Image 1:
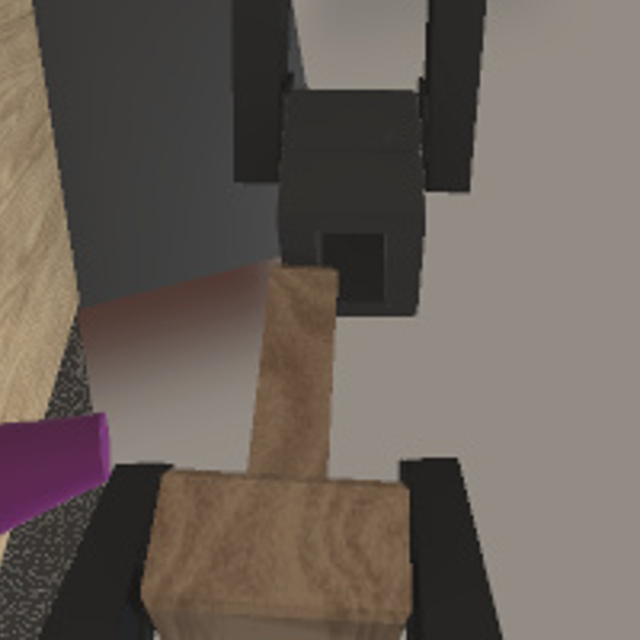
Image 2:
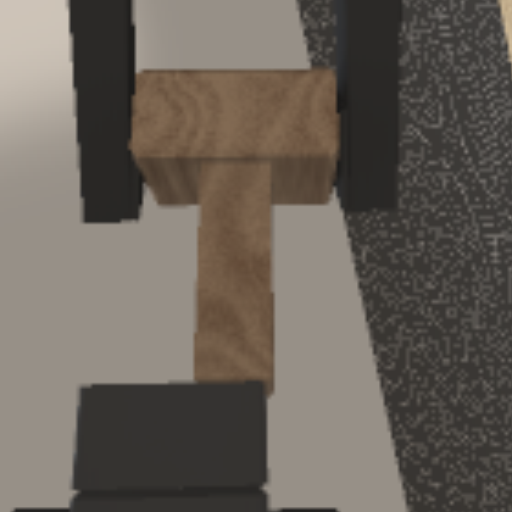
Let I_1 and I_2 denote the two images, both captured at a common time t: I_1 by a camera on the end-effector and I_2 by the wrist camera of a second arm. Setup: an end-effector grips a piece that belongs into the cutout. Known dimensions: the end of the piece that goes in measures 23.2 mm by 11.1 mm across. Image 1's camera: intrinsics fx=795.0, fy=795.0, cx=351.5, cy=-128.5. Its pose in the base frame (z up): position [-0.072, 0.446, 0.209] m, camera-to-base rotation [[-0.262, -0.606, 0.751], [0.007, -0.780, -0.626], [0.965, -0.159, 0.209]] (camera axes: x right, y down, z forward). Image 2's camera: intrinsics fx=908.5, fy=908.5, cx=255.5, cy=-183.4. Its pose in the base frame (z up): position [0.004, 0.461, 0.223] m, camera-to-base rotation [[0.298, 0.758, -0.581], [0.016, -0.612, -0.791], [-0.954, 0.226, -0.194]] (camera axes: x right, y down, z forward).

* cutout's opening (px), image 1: [351, 269]
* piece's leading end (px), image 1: [304, 295]
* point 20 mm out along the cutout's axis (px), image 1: [349, 404]
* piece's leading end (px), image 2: [236, 394]
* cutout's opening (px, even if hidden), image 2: [177, 395]
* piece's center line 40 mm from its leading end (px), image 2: [239, 124]
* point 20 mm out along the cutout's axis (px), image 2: [181, 241]
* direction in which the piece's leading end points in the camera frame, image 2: [0.00, 0.80, -0.59]
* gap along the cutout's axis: 0.5 mm
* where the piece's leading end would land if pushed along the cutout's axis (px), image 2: [236, 398]
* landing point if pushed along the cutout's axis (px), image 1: [304, 292]
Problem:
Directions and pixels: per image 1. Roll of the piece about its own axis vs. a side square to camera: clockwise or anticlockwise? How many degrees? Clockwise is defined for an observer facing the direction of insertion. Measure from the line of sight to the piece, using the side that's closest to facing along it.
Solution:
anticlockwise, 1°
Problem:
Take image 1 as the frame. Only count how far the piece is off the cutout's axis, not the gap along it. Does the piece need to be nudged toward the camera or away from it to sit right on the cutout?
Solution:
Toward it
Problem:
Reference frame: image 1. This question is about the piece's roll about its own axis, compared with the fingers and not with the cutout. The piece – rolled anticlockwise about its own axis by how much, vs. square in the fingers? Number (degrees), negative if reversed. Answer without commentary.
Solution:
-3
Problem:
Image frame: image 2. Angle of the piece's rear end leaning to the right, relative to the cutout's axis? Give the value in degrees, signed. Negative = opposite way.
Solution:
+1
